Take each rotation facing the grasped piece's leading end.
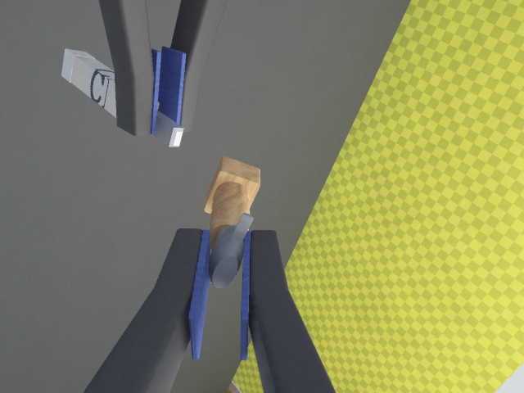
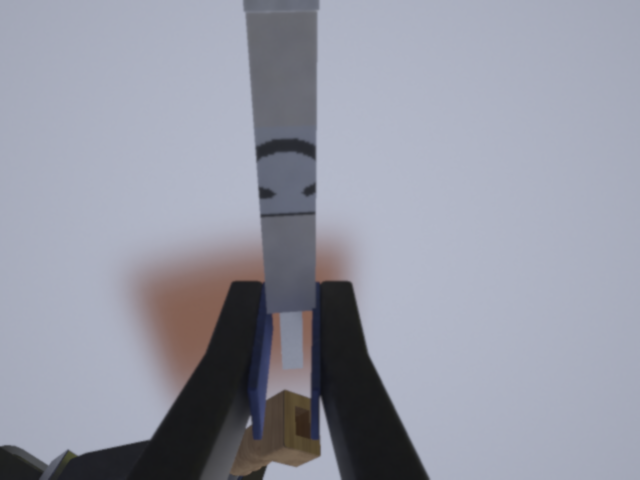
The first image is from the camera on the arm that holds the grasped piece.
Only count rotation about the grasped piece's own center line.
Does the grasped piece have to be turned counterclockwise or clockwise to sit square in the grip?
Clockwise
